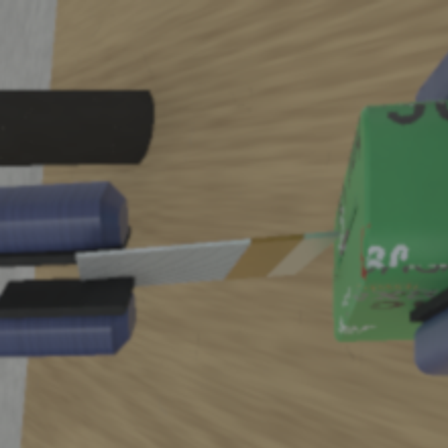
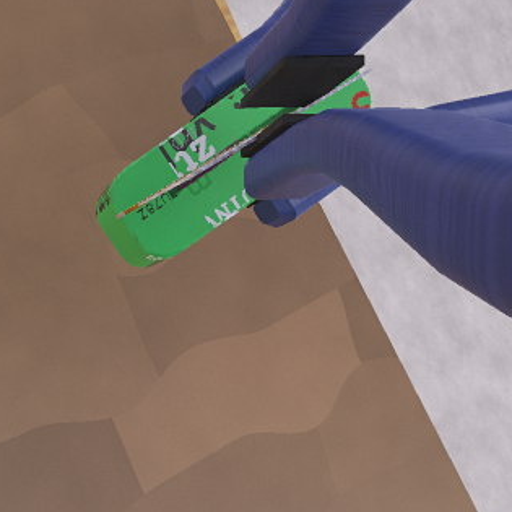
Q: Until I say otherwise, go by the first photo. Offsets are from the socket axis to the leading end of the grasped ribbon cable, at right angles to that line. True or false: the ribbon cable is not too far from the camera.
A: False

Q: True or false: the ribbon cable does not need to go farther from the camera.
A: True

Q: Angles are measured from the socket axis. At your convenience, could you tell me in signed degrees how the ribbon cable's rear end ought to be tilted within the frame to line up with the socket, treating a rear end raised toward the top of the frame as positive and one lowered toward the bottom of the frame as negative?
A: +2°

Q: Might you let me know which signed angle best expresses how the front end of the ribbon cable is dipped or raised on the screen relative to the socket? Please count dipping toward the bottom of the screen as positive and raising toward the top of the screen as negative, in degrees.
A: -2°

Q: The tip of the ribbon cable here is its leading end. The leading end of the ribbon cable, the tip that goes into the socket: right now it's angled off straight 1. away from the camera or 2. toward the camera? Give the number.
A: 1

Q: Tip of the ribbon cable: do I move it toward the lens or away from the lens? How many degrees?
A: Toward the lens, 9°

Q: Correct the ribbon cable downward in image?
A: No

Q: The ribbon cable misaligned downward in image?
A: Yes
